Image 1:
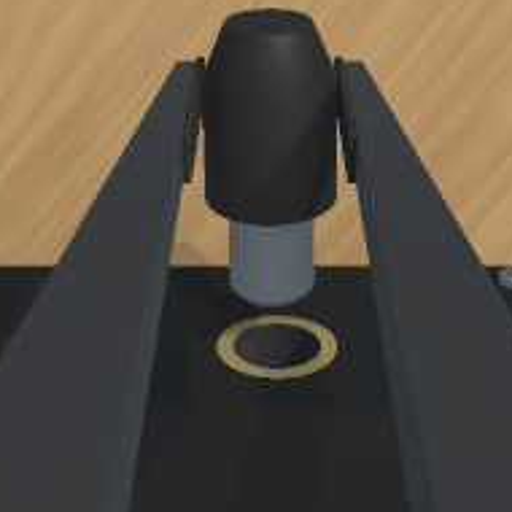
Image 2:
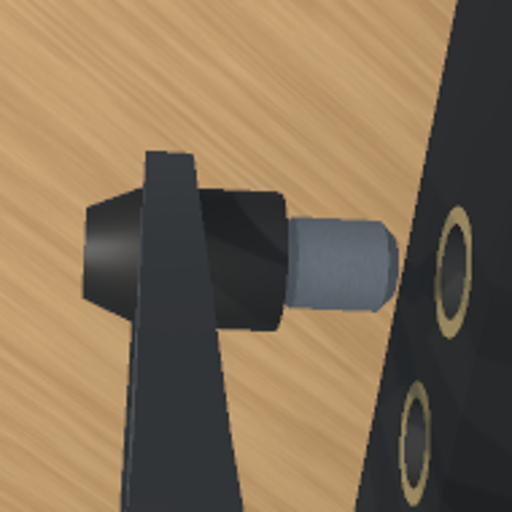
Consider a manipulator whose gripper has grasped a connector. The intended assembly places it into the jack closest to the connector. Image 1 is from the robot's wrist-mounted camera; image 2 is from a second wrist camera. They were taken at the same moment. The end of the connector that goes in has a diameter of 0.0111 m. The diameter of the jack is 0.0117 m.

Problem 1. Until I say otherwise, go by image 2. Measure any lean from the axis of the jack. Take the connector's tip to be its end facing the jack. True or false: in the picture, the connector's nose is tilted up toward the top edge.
True
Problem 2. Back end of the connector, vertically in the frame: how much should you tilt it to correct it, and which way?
2°, up
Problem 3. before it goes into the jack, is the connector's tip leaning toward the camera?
no
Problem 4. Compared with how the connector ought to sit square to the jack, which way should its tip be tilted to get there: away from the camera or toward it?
Toward it
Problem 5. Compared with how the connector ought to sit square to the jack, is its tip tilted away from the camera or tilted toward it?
Away from the camera
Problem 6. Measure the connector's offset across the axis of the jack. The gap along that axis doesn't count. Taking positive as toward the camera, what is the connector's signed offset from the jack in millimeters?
-1.2 mm
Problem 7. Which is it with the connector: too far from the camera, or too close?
Too far from the camera, 1.2 mm.
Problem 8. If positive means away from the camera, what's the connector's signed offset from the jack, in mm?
+1.2 mm
